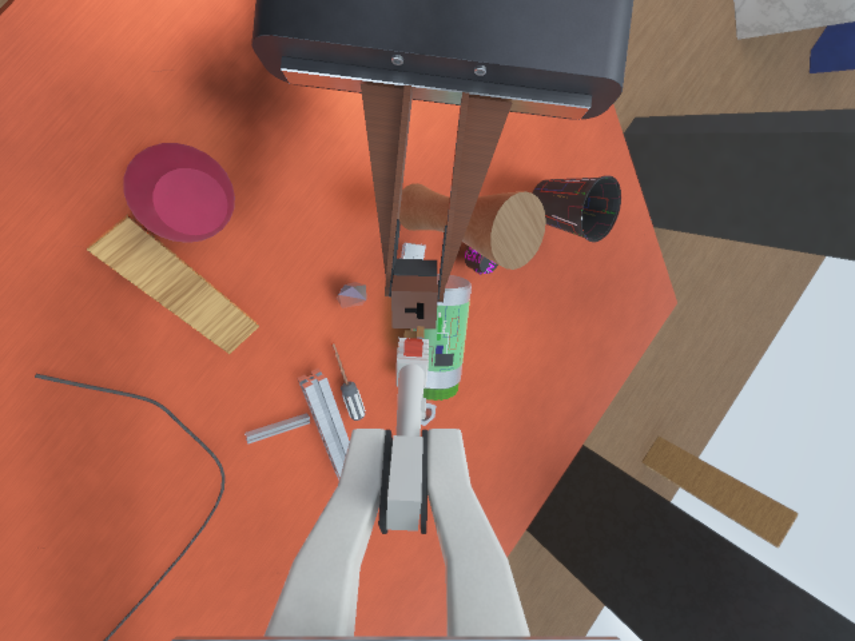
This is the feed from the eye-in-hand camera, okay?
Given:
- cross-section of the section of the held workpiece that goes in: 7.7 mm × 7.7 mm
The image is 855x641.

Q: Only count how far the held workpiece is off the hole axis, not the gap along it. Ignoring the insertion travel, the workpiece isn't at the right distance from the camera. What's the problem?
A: It's too far from the camera.
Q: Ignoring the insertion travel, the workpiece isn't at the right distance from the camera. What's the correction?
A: Bring it closer to the camera.
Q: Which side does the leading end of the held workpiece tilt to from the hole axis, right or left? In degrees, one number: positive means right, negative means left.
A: 0.0
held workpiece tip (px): (414, 332)
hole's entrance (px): (414, 310)
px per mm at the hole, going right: 2.4
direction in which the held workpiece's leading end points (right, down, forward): [0.00, -0.59, 0.81]
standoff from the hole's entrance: 9.0 mm
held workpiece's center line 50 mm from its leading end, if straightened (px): (408, 433)
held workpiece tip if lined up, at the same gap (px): (413, 323)
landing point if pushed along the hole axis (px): (414, 319)
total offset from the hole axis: 4.7 mm
